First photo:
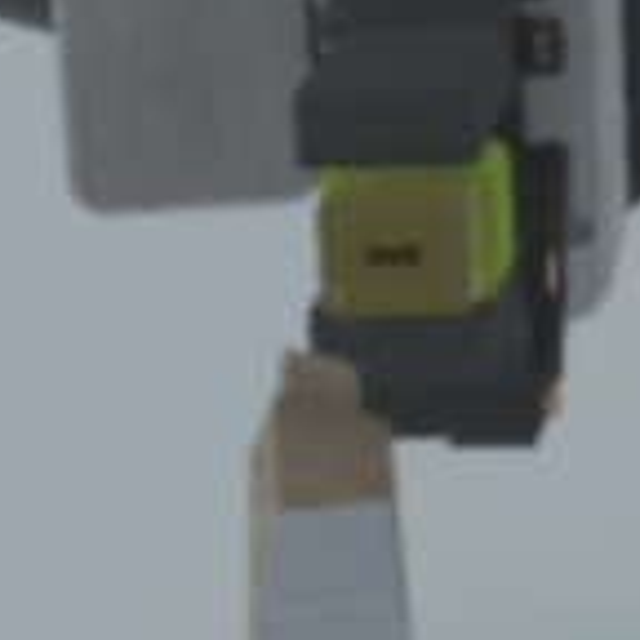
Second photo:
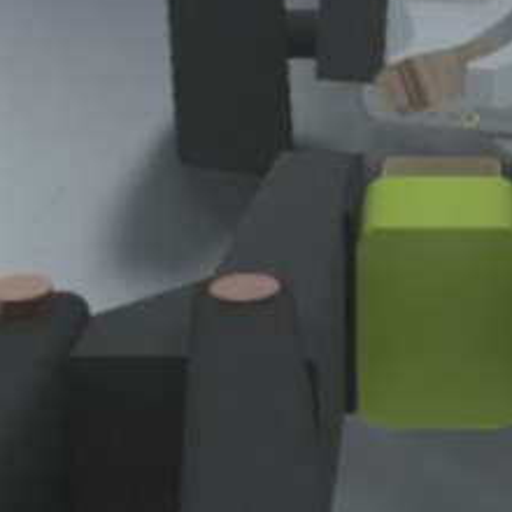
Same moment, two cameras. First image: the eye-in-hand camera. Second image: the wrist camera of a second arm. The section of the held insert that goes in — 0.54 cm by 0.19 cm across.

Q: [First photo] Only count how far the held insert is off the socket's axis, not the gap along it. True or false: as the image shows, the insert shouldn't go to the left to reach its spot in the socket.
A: False

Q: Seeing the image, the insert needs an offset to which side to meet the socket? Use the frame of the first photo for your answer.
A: The left

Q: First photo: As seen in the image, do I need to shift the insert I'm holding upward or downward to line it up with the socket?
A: downward

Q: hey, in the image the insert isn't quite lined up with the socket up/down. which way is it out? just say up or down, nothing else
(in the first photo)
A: up

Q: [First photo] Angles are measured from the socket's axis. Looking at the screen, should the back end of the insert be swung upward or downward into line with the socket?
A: upward

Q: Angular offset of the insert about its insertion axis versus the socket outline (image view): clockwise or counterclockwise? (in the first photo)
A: clockwise

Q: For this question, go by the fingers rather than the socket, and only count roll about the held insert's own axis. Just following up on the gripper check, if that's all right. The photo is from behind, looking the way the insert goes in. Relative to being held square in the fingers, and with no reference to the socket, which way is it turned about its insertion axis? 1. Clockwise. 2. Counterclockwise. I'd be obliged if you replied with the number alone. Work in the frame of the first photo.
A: 1

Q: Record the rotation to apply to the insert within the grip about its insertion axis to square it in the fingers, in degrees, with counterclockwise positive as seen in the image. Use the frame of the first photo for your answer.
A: +26°

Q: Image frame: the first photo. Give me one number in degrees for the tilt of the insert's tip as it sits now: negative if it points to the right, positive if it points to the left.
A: +11°
